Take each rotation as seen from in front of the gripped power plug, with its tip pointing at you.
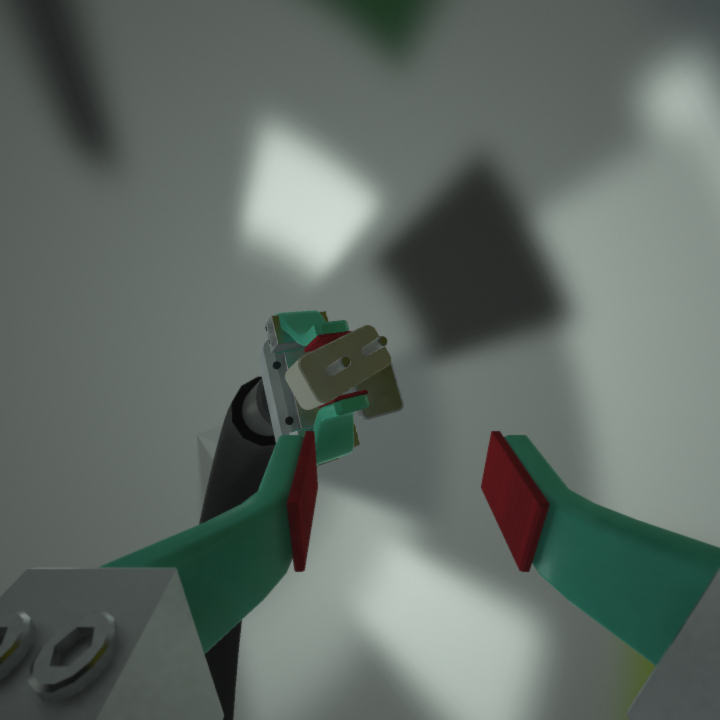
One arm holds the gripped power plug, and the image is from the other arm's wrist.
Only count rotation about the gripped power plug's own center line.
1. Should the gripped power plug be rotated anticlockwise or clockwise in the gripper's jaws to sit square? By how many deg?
clockwise, 17 degrees
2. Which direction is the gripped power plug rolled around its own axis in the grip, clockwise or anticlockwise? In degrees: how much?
anticlockwise, 17 degrees
